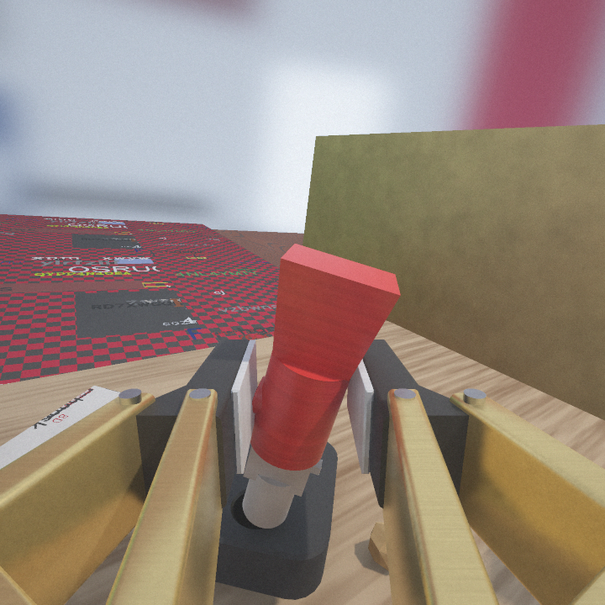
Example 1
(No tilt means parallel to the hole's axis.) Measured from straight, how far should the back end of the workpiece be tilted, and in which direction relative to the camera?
3.5°, away from the camera
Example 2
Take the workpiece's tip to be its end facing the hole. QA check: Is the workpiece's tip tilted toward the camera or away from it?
The tip is tilted 3.5° away from the camera.
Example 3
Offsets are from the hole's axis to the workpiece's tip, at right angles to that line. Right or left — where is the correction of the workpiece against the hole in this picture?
Left
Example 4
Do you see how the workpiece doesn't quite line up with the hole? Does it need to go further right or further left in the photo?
It needs to go further left.
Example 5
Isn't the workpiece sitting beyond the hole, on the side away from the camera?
No
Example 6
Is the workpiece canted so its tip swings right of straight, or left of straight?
Left
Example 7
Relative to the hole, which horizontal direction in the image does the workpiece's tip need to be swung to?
Right
